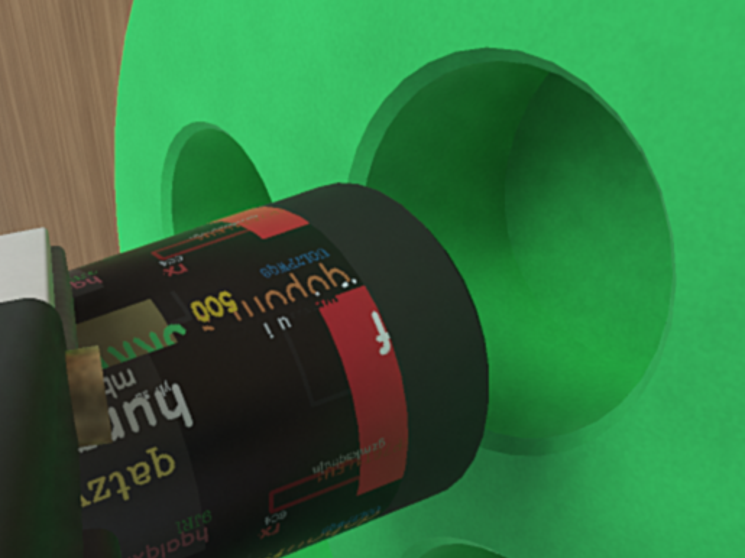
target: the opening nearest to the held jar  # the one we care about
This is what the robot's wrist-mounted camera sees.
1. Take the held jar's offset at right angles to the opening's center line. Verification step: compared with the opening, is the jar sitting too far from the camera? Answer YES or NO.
YES

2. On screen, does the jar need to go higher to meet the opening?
Yes

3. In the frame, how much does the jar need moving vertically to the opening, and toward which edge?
5.1 mm, toward the top edge

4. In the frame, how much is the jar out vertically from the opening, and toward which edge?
5.1 mm, toward the bottom edge
